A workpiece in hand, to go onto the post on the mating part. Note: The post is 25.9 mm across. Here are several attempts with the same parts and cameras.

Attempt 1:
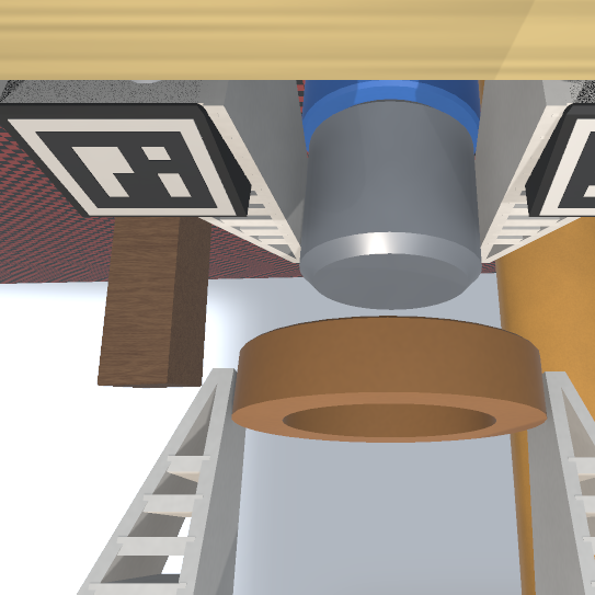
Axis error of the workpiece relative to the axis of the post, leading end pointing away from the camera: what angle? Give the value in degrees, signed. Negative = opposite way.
0
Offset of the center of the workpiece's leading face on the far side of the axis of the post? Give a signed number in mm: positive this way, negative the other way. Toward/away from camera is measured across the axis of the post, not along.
-0.1
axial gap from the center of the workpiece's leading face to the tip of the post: 10.8 mm

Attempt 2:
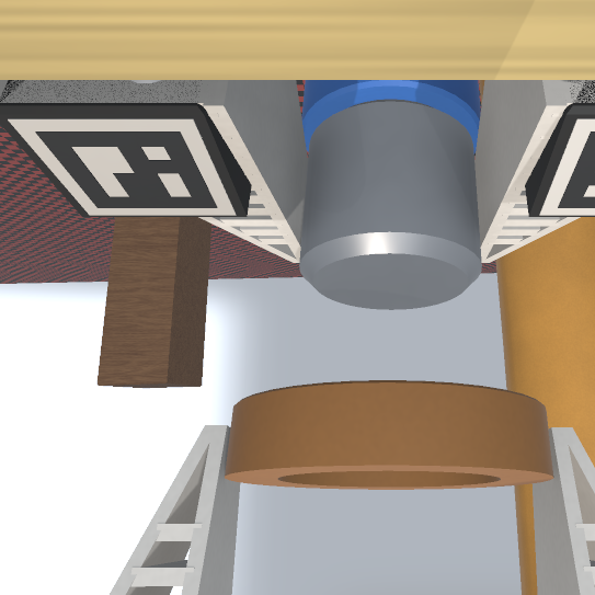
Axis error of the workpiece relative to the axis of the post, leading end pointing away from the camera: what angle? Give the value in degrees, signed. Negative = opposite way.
0
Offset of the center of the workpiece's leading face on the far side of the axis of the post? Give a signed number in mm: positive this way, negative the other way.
0.0
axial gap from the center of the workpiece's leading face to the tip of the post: 17.5 mm

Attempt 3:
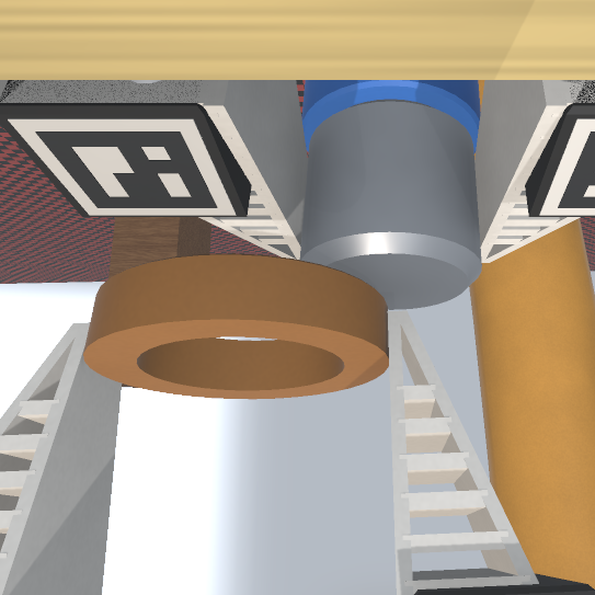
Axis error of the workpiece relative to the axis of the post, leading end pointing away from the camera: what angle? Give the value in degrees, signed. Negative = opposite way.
2
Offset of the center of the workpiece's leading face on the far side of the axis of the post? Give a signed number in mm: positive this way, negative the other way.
4.0
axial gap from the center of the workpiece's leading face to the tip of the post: 3.5 mm

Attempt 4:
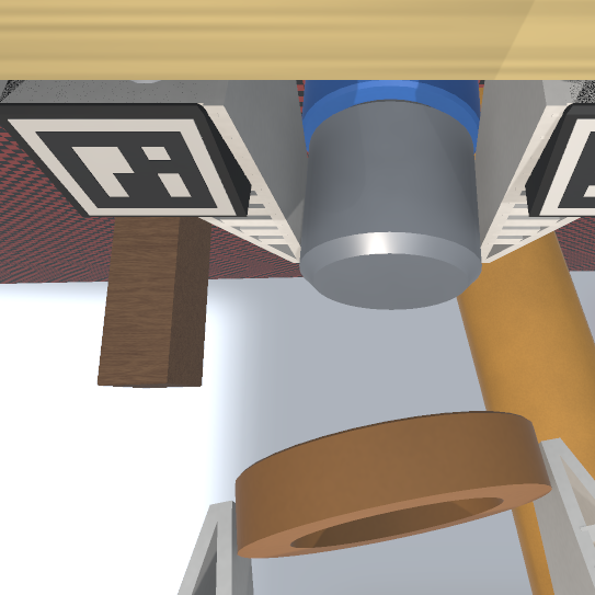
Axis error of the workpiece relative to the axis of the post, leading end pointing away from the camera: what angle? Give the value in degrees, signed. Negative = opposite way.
5
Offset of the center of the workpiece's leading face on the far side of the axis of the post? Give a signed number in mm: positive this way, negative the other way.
5.3
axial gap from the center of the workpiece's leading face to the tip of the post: 22.4 mm

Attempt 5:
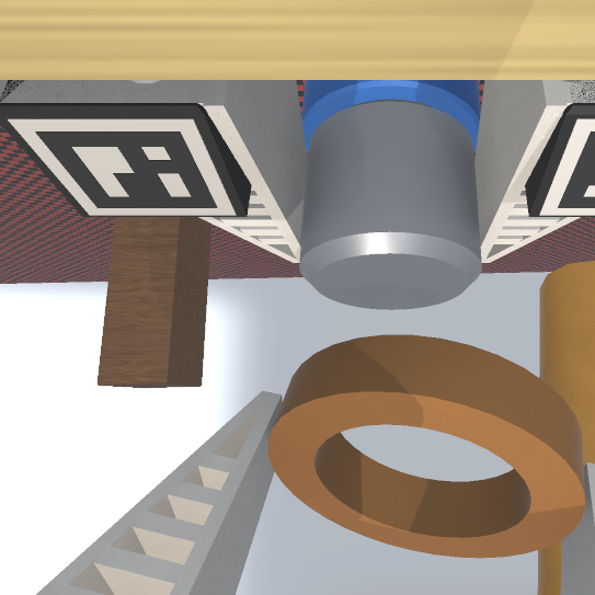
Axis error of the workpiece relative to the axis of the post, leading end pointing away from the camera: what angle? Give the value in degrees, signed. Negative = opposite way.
23
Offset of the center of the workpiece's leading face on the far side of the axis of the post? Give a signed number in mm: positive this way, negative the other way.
4.3
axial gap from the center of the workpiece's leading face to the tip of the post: 18.9 mm

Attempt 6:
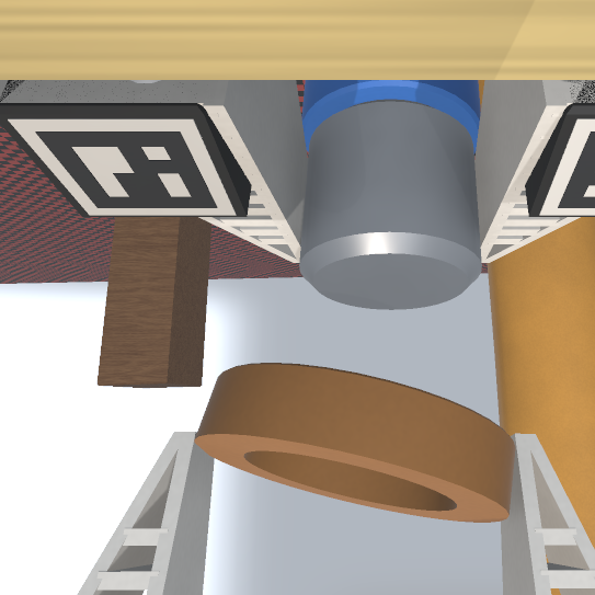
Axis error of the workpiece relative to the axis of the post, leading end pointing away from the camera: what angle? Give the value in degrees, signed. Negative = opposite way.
5
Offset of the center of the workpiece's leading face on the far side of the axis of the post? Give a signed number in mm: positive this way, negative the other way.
2.2
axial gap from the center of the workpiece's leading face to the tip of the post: 17.9 mm

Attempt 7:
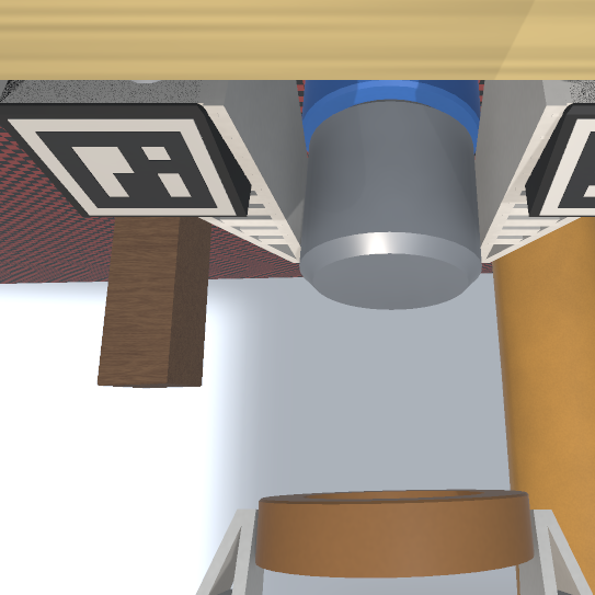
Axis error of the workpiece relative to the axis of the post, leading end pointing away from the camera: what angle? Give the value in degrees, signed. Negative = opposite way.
-5
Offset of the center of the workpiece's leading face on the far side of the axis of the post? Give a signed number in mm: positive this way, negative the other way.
18.2
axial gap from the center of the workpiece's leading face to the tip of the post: 26.1 mm

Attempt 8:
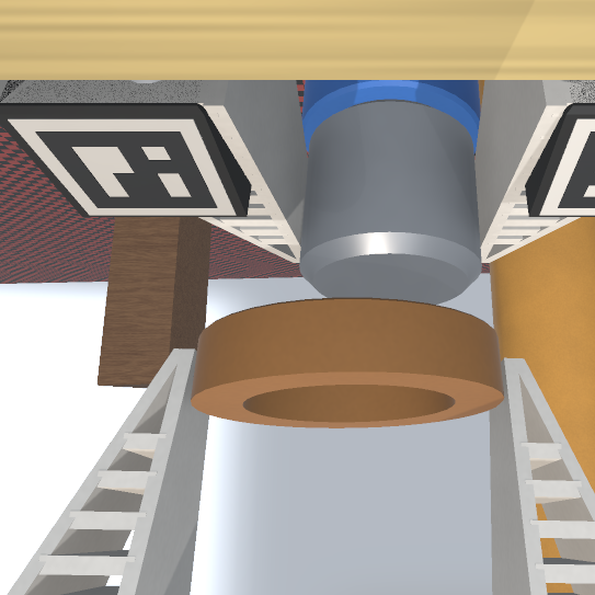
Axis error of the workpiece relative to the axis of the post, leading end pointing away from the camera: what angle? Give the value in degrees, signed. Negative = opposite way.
0
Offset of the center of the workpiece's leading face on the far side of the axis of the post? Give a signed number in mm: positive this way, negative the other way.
-0.1
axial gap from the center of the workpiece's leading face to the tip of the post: 8.8 mm
